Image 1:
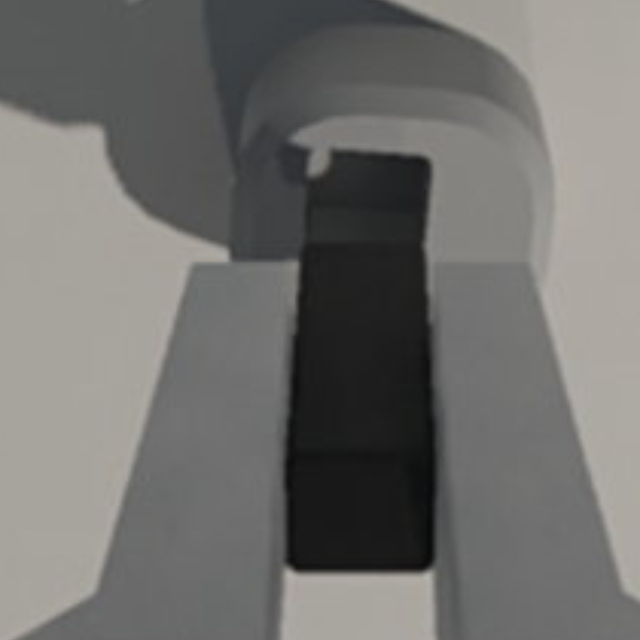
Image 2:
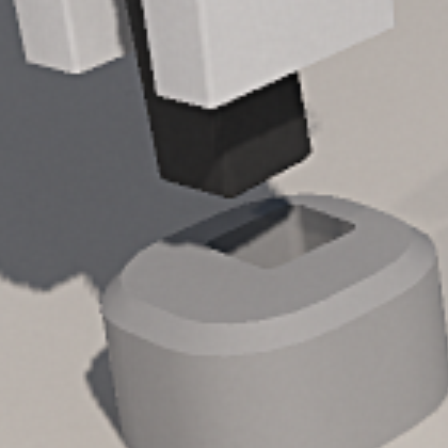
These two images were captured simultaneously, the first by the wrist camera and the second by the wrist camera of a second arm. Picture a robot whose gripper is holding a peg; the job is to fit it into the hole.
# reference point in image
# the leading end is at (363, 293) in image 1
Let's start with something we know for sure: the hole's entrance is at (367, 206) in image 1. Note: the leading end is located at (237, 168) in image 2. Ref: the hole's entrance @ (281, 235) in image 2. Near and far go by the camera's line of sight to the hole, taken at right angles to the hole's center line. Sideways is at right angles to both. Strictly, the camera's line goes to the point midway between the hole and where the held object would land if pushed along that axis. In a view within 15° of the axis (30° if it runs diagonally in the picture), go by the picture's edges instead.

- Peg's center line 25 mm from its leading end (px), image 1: (360, 495)
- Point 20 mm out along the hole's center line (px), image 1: (367, 335)
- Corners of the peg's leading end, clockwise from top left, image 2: (164, 180), (243, 139), (309, 157), (231, 199)
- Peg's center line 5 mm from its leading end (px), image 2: (228, 118)
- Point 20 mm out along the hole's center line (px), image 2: (252, 35)
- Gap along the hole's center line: 0.0081 m
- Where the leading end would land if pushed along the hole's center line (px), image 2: (249, 250)
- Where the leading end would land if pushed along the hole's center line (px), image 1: (363, 243)

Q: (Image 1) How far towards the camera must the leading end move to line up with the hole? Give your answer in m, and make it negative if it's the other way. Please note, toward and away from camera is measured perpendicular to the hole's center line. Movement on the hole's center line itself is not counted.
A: 0.0034

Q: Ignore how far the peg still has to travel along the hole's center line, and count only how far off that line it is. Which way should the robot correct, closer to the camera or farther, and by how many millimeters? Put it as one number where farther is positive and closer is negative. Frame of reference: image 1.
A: -3.4 mm

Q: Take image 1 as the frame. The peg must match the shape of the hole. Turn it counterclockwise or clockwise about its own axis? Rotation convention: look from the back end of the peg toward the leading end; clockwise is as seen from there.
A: Clockwise

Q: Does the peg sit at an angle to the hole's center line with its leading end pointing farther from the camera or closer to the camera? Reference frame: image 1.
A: Closer

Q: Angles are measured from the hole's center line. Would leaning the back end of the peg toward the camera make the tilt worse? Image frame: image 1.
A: No

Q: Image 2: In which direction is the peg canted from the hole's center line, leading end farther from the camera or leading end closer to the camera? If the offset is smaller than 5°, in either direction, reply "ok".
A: ok
